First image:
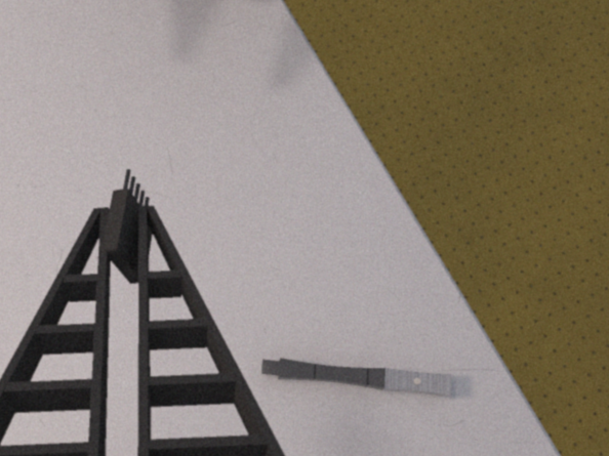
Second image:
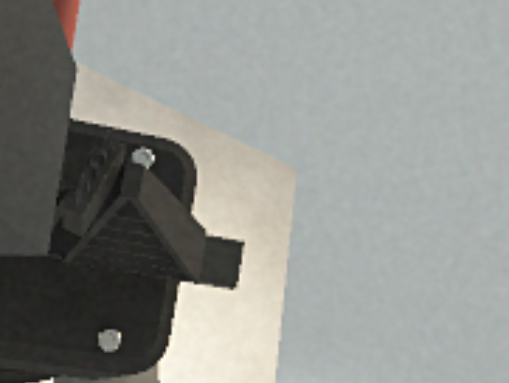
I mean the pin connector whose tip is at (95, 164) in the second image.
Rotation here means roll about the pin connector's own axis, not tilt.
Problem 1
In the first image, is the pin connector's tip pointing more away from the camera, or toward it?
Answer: away

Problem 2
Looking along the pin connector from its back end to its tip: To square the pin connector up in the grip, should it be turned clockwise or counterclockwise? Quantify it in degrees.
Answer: clockwise, 20°

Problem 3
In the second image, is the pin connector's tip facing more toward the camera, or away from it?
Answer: toward
